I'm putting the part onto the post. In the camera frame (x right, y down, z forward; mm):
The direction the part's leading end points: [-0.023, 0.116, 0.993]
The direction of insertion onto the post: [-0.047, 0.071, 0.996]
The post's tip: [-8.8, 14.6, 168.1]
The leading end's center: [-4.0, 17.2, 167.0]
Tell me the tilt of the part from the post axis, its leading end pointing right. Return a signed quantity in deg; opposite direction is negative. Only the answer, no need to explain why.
1

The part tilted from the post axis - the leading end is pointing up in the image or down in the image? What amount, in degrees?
down, 3 degrees

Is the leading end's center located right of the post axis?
yes
